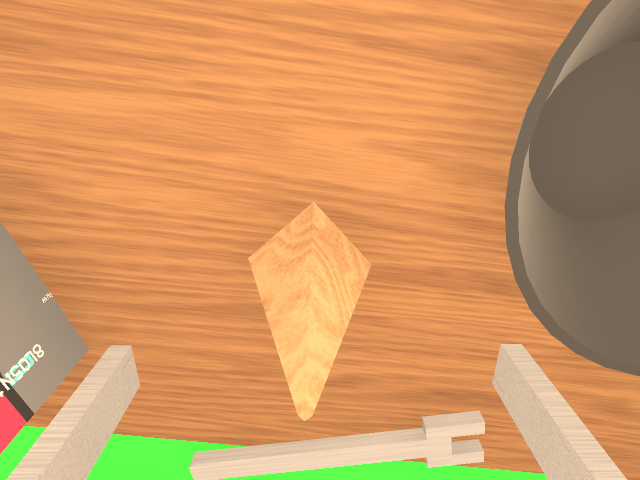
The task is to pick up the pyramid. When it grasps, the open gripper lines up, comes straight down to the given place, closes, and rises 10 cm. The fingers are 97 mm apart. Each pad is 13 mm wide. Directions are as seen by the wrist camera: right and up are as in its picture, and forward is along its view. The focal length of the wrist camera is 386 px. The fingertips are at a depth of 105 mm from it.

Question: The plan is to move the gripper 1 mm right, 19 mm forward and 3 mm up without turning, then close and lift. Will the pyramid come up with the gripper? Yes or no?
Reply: Yes
